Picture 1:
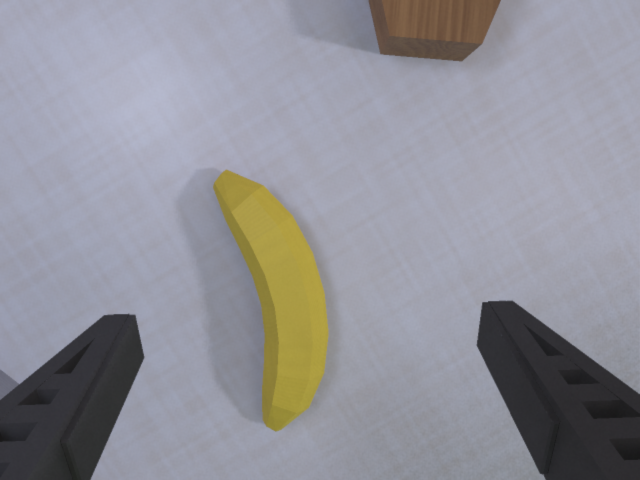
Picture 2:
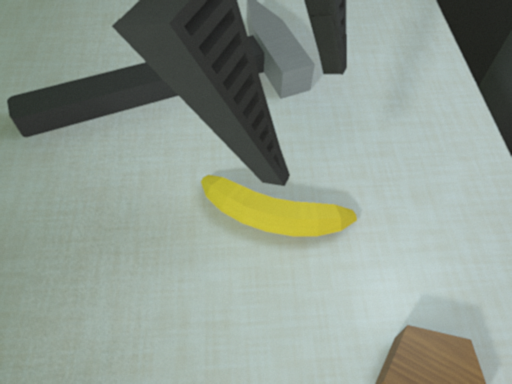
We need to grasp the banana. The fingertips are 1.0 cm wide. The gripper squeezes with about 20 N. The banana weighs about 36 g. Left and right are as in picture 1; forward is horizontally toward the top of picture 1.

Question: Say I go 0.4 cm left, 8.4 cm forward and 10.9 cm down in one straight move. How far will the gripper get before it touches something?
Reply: About 12.6 cm
